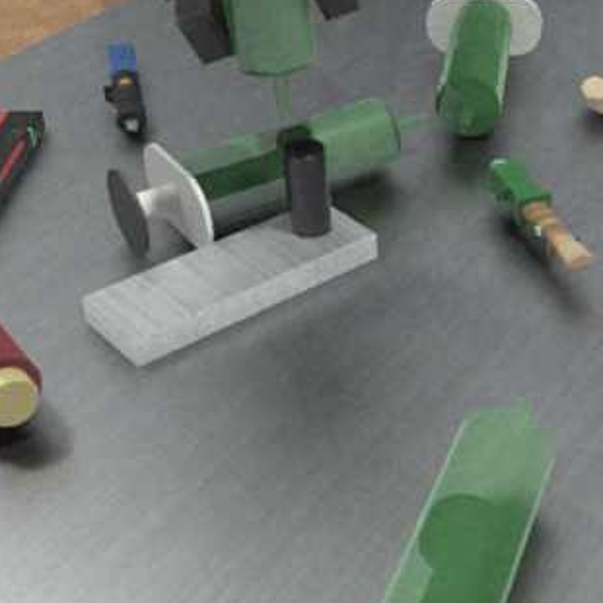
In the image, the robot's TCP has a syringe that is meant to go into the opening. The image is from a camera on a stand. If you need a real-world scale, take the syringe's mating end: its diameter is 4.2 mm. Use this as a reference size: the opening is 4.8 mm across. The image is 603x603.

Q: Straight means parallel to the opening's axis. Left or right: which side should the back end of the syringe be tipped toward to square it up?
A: Right
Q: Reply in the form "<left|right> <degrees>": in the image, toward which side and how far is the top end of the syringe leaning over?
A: left 3
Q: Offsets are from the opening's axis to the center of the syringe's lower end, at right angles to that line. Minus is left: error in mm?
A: -4 mm
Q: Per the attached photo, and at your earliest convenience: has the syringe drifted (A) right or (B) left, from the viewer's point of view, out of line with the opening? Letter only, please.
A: B
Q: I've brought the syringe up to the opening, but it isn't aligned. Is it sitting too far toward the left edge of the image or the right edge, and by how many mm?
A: The left edge, 4 mm
